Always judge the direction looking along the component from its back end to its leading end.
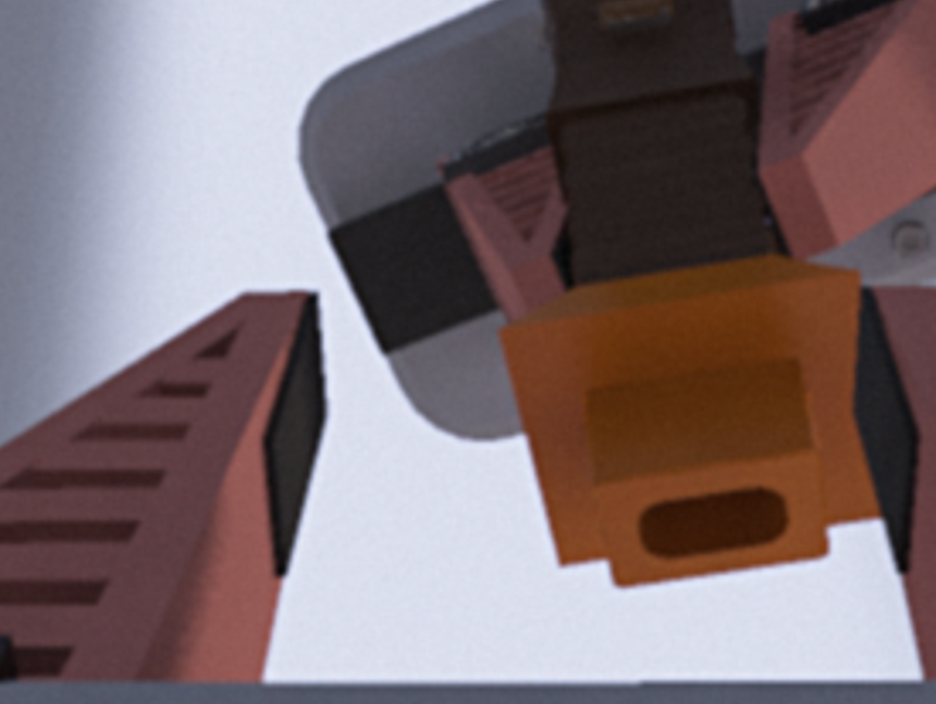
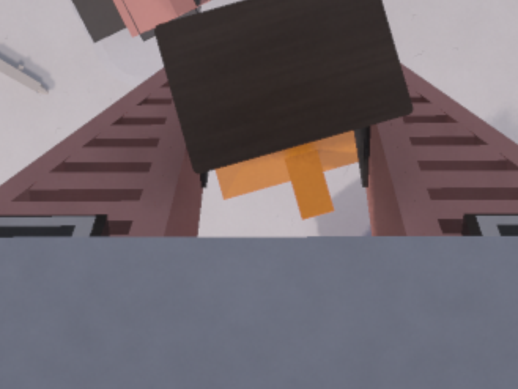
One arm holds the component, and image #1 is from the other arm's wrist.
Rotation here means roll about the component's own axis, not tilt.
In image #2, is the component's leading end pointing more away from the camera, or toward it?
away
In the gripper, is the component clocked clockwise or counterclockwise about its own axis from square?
counterclockwise
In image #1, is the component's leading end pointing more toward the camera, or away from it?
toward
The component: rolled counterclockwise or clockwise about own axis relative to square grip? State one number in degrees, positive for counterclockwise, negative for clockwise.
15
